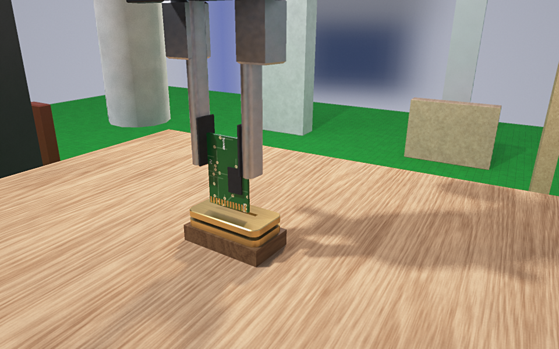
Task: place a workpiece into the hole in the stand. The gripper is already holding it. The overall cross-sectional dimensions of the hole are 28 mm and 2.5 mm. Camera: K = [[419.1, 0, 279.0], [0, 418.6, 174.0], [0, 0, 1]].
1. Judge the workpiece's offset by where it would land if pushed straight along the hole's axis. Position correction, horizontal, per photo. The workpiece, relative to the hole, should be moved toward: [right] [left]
Right
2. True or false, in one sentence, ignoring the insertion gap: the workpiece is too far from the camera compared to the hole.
False, it is not too far from the camera.
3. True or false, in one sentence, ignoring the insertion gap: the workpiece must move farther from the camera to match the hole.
True, it must move farther from the camera.
